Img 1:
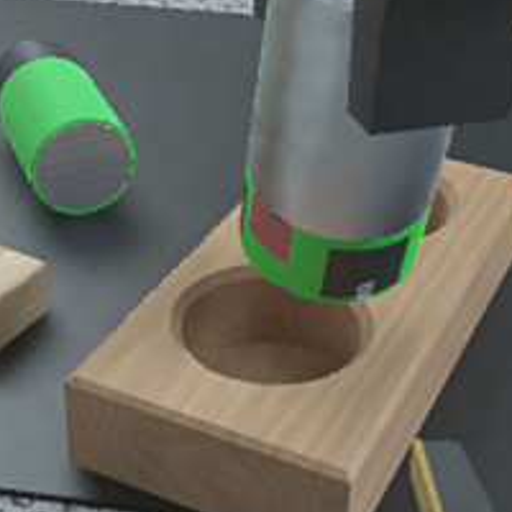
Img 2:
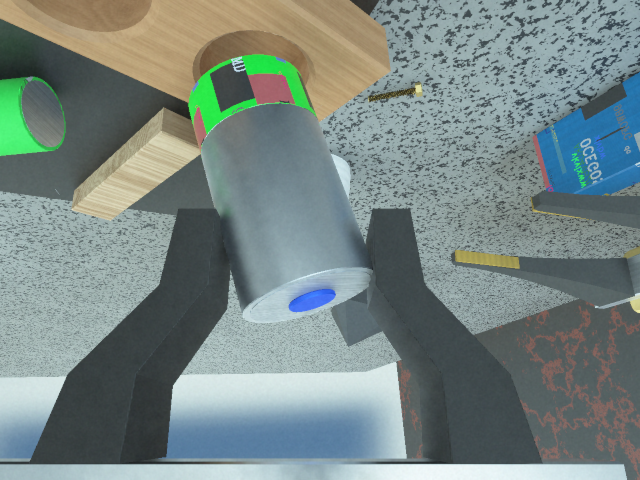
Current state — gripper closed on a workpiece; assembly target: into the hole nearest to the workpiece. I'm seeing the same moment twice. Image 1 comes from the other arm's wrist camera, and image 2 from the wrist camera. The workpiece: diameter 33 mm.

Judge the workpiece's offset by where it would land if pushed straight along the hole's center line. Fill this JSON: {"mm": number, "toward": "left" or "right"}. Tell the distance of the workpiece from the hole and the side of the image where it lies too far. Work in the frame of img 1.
{"mm": 10, "toward": "right"}
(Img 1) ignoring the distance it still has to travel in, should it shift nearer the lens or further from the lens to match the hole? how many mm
nearer the lens, 4 mm
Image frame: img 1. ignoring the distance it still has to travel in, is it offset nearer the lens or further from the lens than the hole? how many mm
further from the lens, 4 mm
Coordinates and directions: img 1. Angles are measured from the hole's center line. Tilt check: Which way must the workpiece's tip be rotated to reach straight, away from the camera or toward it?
The tip must be rotated 14° toward the camera.
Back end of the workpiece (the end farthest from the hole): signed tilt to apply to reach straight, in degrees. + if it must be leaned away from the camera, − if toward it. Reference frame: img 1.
14°
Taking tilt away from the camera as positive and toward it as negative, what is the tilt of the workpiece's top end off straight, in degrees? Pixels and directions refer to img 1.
-14°
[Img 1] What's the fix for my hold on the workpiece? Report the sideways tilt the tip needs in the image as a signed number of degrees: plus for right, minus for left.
5°
